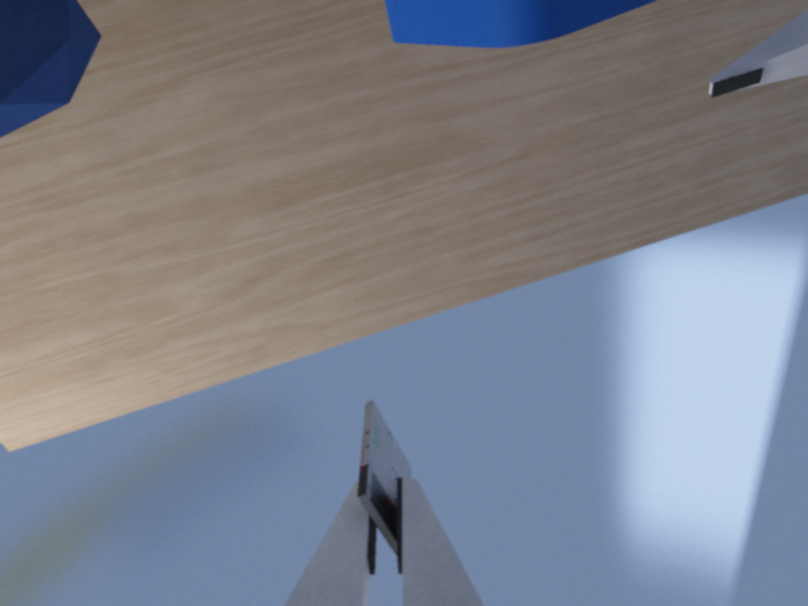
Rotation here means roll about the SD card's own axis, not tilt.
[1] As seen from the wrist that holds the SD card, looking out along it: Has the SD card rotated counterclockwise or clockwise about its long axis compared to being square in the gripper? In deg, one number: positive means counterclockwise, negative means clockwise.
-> +22
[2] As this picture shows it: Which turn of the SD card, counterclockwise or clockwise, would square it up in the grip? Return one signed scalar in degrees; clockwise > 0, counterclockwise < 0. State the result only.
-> +22
